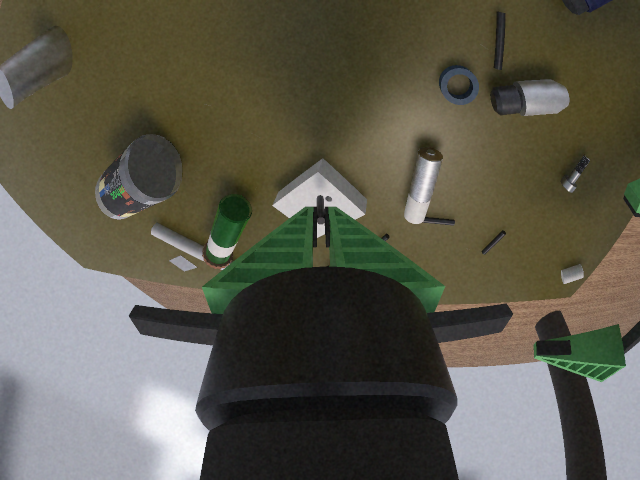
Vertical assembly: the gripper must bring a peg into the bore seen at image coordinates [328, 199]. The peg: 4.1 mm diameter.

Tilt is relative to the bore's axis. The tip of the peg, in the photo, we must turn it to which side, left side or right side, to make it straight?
right
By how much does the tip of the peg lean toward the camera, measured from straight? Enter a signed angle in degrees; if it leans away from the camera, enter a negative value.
-23.3°
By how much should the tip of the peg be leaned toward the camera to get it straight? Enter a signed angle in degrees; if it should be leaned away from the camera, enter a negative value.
23.3°
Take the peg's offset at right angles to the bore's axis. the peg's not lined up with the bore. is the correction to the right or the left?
to the right
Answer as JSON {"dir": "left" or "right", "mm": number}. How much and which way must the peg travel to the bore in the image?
{"dir": "right", "mm": 5.0}
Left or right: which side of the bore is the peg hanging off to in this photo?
left
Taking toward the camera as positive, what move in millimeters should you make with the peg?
-5.3 mm
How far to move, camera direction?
5.3 mm away from the camera.
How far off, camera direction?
5.3 mm too close to the camera.
